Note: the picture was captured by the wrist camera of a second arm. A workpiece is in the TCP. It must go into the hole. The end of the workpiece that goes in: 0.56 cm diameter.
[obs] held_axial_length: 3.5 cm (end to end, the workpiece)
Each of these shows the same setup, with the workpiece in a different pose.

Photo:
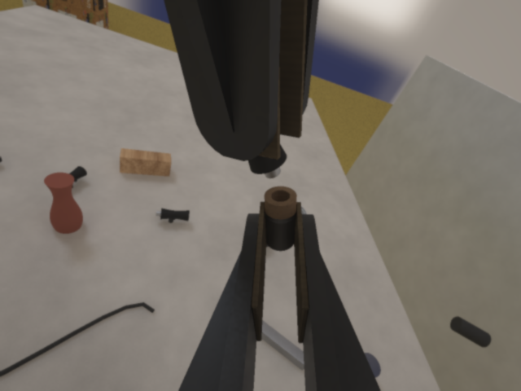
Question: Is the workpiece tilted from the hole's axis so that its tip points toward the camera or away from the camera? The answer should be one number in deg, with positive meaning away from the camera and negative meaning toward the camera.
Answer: 2
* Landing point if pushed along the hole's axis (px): x=273, y=188
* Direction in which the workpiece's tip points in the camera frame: [0.36, 0.73, 0.57]
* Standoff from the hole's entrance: 6.5 mm

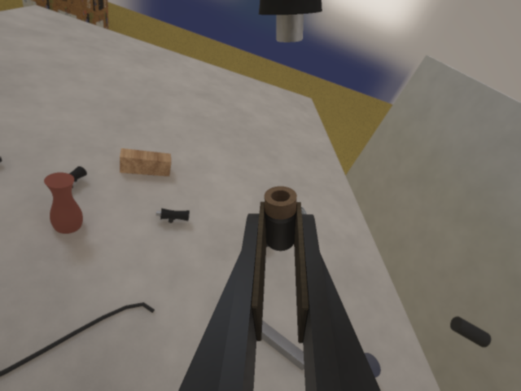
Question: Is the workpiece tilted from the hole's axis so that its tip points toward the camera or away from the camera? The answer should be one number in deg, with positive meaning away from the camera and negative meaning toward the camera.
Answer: 0
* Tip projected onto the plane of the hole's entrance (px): x=285, y=207
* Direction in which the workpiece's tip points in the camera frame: [0.04, 0.79, 0.61]
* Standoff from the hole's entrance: 47.0 mm

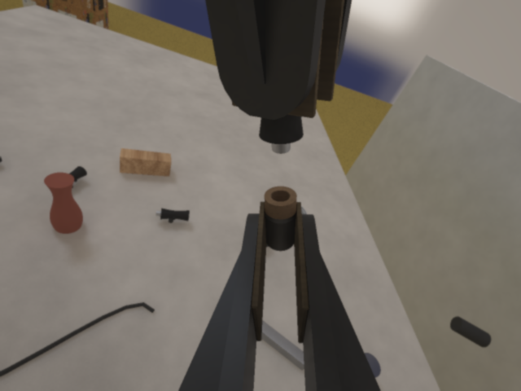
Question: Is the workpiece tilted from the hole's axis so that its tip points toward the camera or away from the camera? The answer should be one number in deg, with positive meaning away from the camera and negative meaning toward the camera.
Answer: 0
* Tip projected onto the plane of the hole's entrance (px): x=280, y=195
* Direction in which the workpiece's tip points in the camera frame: [0.05, 0.80, 0.60]
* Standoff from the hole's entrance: 17.5 mm

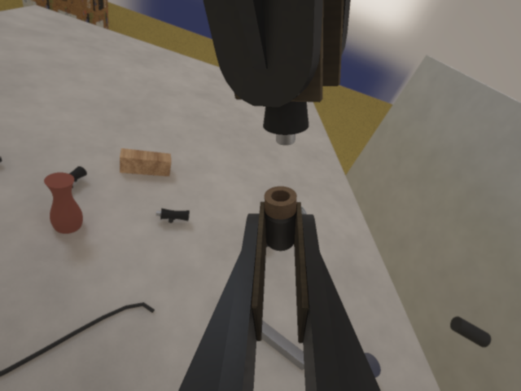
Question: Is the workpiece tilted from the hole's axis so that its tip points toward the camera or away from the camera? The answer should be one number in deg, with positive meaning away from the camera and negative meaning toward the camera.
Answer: 0
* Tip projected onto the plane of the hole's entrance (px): x=284, y=196
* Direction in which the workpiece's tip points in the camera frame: [0.04, 0.79, 0.61]
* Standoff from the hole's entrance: 20.6 mm

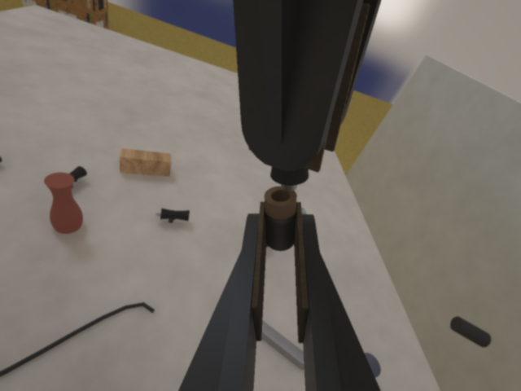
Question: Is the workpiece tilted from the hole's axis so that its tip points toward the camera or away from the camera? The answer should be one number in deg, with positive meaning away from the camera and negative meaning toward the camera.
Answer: -1
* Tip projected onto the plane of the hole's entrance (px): x=288, y=190
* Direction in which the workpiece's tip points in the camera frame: [0.03, 0.81, 0.59]
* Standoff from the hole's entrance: 1.6 mm

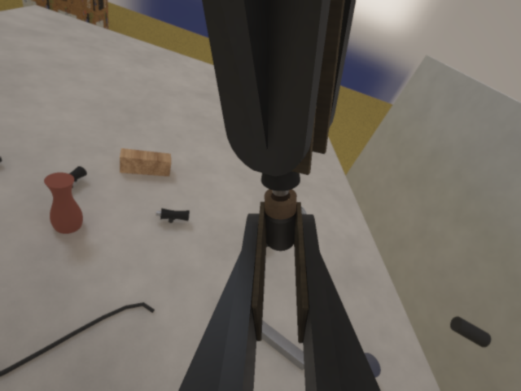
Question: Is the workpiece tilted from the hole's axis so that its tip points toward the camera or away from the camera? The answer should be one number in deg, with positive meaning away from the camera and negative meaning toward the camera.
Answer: 0
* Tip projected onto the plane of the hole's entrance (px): x=280, y=195
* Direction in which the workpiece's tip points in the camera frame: [0.04, 0.79, 0.61]
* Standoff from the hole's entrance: 1.7 mm
